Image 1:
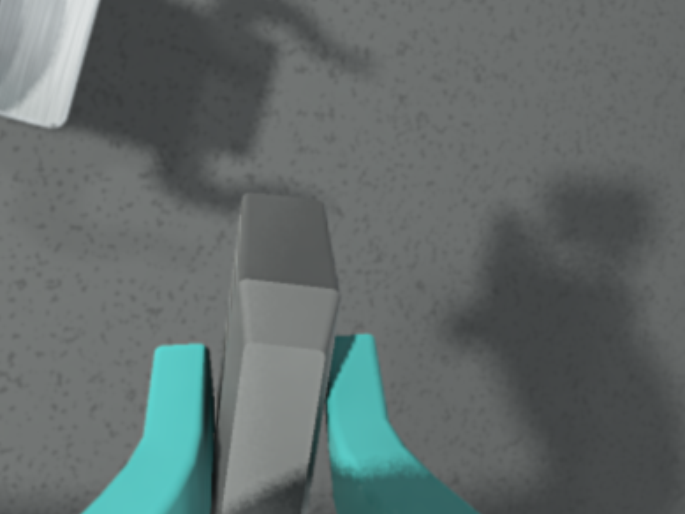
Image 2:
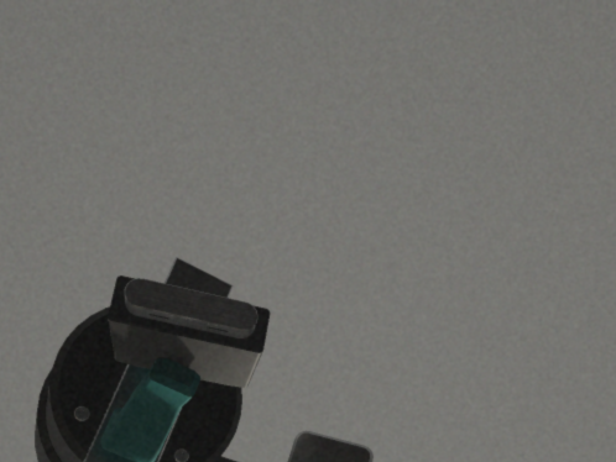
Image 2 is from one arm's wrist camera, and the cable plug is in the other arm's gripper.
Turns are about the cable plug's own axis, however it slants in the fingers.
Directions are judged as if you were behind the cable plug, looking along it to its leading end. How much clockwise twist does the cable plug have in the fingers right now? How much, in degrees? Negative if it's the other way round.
11
